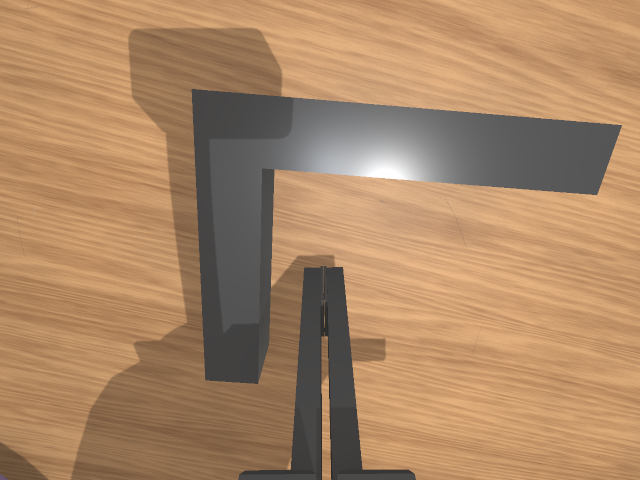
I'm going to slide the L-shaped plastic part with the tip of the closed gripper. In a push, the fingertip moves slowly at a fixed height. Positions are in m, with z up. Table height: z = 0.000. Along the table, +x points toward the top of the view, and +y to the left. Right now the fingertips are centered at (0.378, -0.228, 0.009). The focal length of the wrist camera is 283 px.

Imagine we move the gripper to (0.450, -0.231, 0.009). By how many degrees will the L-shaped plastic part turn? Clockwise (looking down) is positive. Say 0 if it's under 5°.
0
